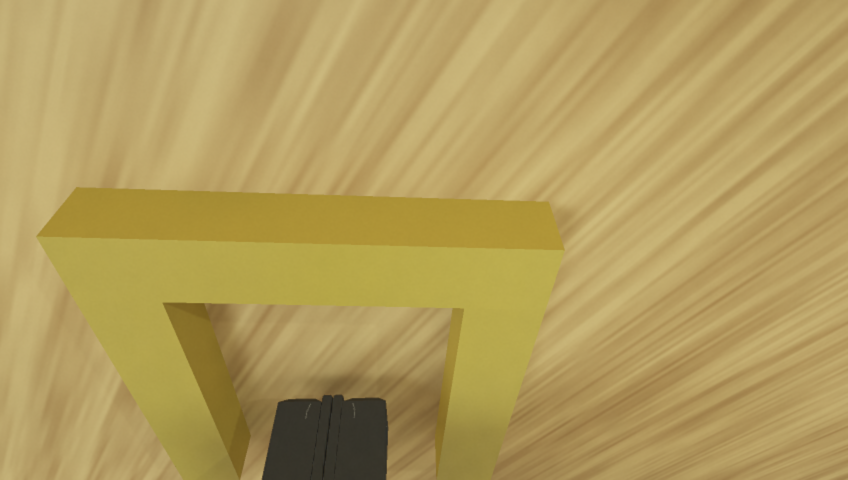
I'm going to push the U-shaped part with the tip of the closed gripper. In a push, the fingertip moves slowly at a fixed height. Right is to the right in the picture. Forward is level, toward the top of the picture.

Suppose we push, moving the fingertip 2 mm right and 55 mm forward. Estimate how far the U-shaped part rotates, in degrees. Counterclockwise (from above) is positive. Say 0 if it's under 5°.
0

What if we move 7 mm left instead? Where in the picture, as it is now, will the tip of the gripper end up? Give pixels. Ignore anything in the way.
[308, 408]
